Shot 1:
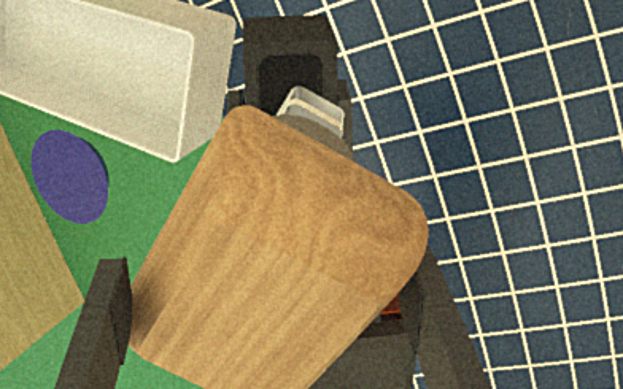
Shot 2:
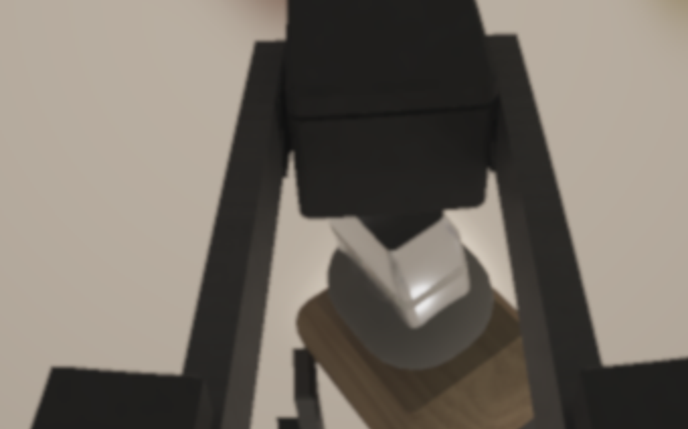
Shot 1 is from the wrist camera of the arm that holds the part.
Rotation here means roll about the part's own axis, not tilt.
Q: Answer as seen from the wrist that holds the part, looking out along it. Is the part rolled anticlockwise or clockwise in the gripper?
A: Clockwise

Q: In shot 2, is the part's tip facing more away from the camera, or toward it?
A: Toward

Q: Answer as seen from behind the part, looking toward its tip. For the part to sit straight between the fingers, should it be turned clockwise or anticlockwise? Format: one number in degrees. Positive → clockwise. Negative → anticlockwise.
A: -30
